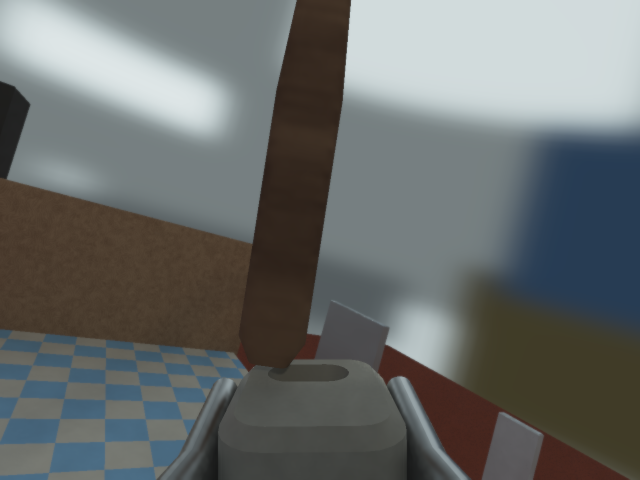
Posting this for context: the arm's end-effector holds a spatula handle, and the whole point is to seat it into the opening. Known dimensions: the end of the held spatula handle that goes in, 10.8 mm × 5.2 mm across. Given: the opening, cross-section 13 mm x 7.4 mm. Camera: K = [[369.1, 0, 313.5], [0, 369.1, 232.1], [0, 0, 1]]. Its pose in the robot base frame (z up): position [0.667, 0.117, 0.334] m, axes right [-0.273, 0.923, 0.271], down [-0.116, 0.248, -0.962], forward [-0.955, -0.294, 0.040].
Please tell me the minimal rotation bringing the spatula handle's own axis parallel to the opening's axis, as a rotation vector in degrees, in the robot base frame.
[9, 3, 0]
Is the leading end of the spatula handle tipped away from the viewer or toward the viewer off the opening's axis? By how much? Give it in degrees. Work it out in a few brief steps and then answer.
If it were straight, the spatula handle would be seen about 71° from end-on
It's seen about 70° from end-on
Its tail end leans 71 - 70 = 1° toward the viewer, so its leading end points away from the viewer
=> Away, 1 degree
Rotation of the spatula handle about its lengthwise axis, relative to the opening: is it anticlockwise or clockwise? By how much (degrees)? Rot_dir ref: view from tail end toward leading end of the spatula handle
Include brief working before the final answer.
Across its leading end, its midline runs from (248, 360) to (288, 365)
Matched to the opening, that would run from (248, 360) to (288, 366)
So it's rolled about 2° anticlockwise
=> Anticlockwise, 2 degrees
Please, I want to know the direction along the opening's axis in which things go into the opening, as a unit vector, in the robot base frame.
[-0.11, 0.26, -0.96]
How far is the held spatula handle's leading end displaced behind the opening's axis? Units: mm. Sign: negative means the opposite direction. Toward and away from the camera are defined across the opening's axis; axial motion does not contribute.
0.5
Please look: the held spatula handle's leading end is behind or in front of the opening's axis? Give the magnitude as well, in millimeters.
Behind, 0.5 mm
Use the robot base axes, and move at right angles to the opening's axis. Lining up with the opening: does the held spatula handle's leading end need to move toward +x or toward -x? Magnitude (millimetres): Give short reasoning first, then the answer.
Move to the right ≈ 6.4 mm, along [-0.34, 0.90, 0.28]
Move away from the viewer ≈ -0.5 mm, along [-0.93, -0.36, 0.01]
x: 6.4 × -0.34 + -0.5 × -0.93 = -1.7 mm
=> -x, 1.7 mm
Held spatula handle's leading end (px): (268, 363)
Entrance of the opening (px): (308, 372)
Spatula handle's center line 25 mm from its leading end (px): (292, 209)
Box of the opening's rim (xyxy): [268, 364, 348, 381]
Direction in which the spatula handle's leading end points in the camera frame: [-0.15, 0.99, 0.00]
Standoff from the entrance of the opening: 1.5 mm
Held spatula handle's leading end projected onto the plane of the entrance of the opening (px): (268, 372)
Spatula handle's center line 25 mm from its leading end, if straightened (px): (267, 207)
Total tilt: 9 degrees
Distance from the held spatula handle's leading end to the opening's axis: 6.4 mm
